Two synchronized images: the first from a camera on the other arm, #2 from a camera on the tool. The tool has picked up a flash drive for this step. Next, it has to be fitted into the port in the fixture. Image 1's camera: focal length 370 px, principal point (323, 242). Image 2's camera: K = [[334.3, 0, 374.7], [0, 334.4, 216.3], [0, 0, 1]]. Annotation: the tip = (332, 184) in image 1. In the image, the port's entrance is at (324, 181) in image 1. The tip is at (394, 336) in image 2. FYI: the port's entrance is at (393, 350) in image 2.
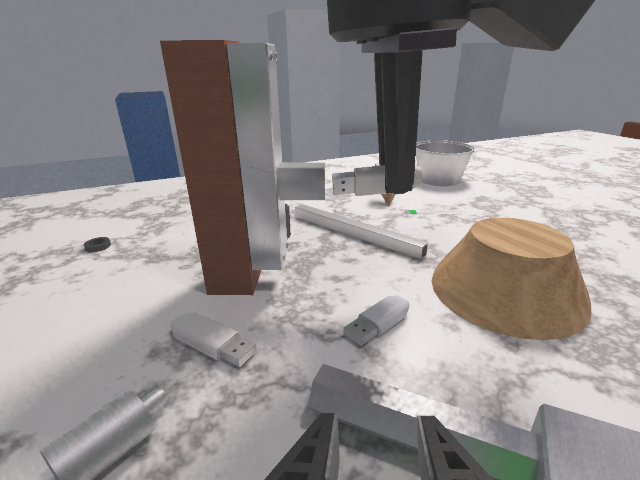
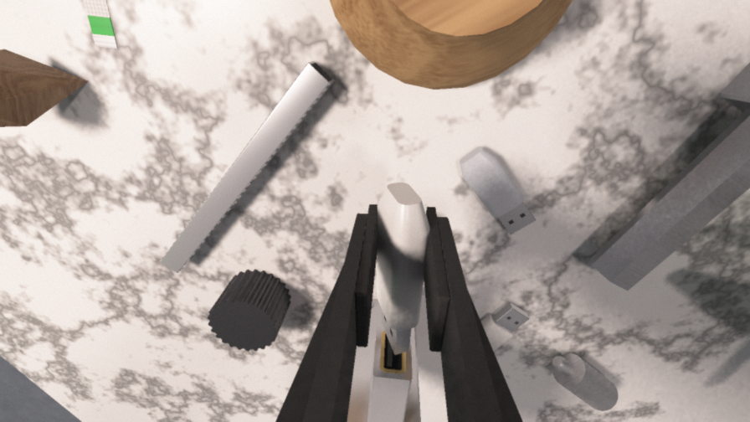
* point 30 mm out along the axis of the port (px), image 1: (380, 181)
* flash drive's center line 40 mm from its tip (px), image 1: (405, 177)
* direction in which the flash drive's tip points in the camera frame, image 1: [-1.00, 0.09, 0.00]
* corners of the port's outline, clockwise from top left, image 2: (385, 333), (401, 334), (402, 370), (383, 368)
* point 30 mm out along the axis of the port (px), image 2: (405, 269)
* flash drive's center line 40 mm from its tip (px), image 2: (401, 222)
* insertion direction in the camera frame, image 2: [-0.08, 0.88, 0.48]
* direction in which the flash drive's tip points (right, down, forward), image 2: [-0.01, 0.84, 0.54]
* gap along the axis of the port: 4.2 mm
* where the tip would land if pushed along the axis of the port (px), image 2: (393, 345)
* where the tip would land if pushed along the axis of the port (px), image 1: (324, 184)
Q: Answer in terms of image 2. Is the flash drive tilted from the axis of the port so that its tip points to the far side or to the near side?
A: far side
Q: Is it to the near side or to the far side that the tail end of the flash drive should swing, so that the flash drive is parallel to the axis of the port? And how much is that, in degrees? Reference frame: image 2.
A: far side, 5 degrees
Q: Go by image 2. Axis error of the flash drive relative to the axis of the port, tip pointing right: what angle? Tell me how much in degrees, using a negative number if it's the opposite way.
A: 3
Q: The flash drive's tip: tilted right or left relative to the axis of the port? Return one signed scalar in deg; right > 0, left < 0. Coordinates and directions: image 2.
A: 3
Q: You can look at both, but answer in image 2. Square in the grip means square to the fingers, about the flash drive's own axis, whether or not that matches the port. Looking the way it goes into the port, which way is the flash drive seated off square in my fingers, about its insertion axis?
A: Counterclockwise
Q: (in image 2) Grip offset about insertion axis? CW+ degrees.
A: -21°
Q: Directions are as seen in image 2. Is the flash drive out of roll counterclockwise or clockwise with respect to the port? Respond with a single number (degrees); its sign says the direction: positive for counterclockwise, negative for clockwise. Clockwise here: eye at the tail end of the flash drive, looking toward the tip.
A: 21
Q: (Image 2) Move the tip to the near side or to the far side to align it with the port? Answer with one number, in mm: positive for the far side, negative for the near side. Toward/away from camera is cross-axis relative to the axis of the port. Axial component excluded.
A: -1.8
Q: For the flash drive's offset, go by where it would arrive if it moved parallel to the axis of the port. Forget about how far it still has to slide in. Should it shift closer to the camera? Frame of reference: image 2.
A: Yes
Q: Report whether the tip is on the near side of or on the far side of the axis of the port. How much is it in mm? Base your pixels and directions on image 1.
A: far side, 0.5 mm
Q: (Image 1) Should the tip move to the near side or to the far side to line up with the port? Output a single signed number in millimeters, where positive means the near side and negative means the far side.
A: 0.5
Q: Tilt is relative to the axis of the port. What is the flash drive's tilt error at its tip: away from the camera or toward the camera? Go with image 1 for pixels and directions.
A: The tip is off by 2° toward the camera.
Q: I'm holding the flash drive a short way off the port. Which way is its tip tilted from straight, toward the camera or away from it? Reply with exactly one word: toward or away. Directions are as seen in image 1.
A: toward
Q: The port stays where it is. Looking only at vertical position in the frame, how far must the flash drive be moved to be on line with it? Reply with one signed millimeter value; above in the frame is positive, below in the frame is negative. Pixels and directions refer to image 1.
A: +1.7 mm
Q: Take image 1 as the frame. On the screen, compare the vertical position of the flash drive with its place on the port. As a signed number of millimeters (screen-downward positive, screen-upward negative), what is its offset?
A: +1.7 mm
